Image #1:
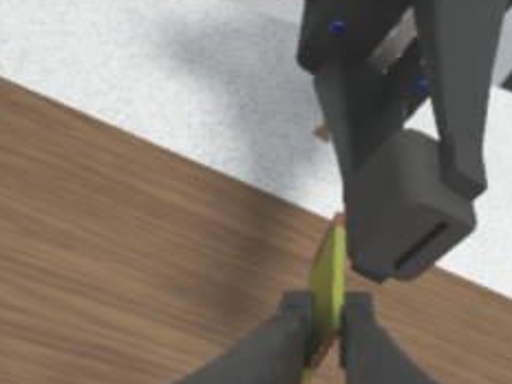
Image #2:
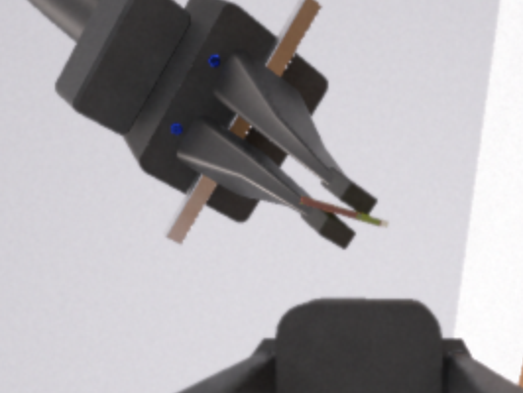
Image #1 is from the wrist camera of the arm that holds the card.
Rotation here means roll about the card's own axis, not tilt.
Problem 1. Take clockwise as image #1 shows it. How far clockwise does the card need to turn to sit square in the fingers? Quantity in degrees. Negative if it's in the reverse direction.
-18
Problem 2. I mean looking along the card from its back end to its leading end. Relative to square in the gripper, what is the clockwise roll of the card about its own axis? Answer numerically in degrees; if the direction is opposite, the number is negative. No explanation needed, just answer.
18
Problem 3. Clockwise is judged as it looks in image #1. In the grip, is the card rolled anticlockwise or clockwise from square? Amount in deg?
18° clockwise
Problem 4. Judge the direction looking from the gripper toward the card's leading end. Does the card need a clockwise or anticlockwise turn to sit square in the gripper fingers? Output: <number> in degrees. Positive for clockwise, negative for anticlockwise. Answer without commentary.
-18
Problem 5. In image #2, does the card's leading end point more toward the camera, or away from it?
toward
